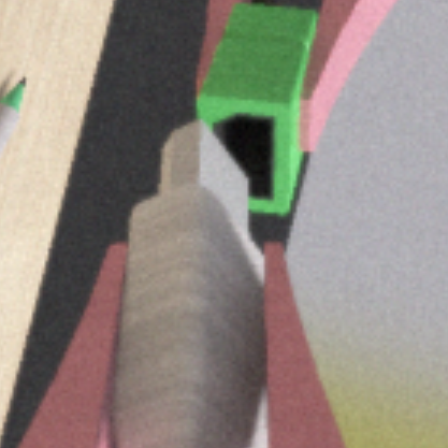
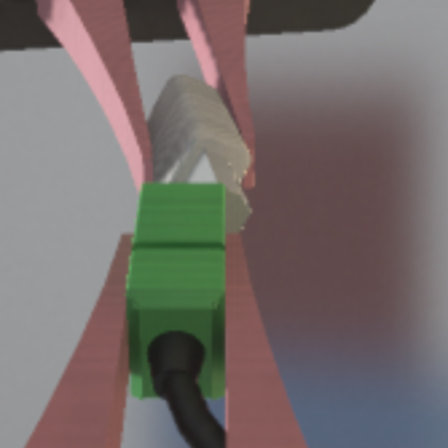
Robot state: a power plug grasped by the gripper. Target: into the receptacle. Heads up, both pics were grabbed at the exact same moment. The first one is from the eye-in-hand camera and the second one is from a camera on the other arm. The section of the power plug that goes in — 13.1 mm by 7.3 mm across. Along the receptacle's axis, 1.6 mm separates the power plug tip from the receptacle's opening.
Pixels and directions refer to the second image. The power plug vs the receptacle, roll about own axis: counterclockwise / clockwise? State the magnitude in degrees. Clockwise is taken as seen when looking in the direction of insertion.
29.0° counterclockwise

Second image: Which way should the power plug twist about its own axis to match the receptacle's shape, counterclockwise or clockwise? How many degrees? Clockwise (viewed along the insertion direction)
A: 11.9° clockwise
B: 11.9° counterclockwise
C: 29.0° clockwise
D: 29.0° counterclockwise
C

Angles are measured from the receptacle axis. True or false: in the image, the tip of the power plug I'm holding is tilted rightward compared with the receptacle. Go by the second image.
True

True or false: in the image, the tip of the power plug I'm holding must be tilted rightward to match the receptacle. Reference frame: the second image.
False

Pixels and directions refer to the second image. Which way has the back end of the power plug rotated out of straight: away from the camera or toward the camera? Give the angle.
Away from the camera, 5.9°

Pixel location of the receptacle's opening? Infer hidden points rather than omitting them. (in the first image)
[243, 156]

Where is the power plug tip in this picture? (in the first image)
[202, 158]

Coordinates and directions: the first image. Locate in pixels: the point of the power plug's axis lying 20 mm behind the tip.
[198, 265]

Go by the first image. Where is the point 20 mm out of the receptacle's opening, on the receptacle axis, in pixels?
[215, 249]

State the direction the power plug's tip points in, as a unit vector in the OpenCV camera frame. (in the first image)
[-0.01, -0.61, 0.79]

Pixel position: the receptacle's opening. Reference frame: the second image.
[183, 233]

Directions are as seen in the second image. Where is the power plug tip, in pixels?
[218, 227]

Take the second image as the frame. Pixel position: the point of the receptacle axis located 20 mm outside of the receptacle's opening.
[187, 168]

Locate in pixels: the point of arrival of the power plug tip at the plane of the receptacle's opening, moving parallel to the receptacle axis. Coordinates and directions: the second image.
[218, 233]

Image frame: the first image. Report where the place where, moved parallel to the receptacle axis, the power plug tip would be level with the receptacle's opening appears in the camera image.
[205, 152]
